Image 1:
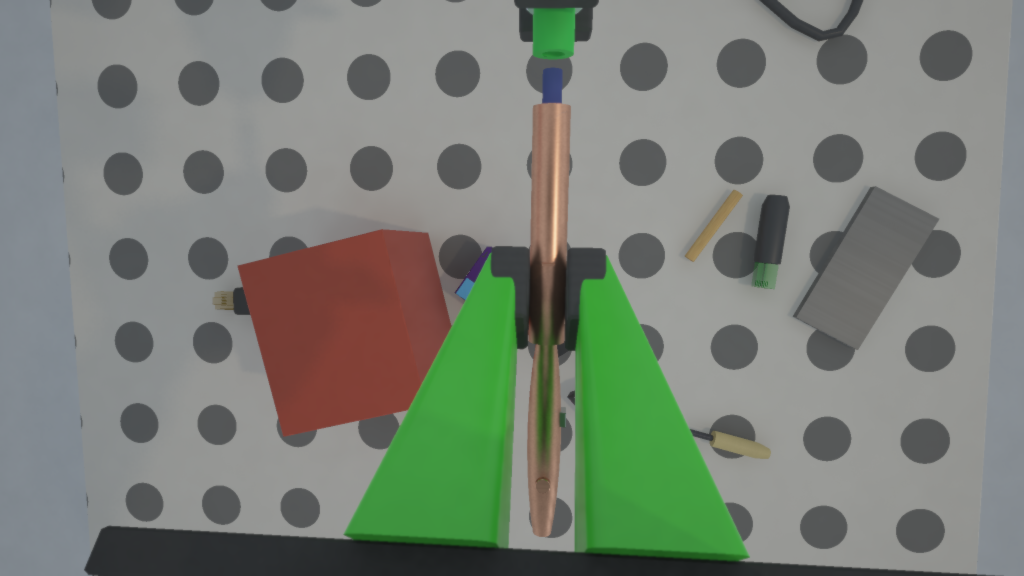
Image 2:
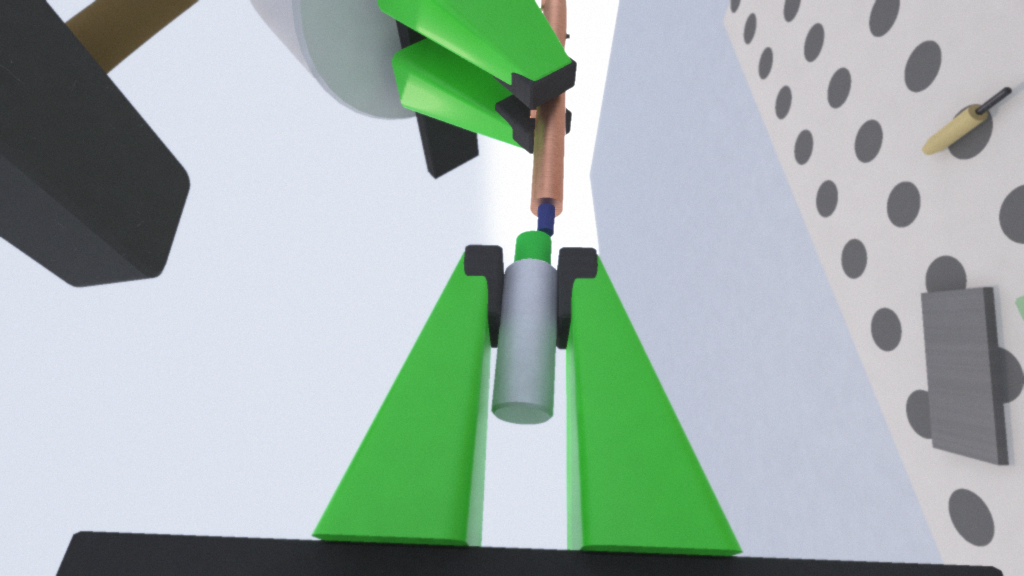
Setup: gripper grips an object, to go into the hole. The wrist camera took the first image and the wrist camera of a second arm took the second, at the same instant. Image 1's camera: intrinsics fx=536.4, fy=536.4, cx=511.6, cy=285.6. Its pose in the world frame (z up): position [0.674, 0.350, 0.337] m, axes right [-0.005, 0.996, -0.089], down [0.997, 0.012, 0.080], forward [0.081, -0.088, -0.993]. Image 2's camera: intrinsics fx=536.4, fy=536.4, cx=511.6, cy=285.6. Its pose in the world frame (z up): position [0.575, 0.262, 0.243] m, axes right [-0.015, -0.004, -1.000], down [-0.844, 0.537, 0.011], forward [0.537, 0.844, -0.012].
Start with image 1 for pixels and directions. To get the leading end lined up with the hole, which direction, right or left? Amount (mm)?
0 mm
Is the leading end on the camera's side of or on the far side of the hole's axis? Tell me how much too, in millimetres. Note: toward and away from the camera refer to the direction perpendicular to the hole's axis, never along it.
2 mm to the far side
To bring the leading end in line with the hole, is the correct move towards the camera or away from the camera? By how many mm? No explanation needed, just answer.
2 mm towards
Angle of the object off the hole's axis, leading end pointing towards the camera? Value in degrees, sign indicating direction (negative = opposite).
0
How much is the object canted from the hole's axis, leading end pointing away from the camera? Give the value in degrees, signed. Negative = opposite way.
0
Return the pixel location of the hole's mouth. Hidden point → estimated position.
(553, 54)
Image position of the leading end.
(552, 69)
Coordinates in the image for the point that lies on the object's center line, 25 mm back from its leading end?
(549, 207)
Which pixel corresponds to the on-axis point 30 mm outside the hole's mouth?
(549, 223)
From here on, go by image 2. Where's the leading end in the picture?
(545, 233)
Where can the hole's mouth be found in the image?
(533, 241)
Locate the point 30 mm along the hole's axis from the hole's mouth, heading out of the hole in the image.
(541, 136)
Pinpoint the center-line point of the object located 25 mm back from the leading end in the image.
(549, 145)
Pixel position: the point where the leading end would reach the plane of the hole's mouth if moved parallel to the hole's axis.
(544, 241)
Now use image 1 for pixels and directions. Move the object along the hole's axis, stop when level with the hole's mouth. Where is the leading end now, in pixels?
(553, 57)
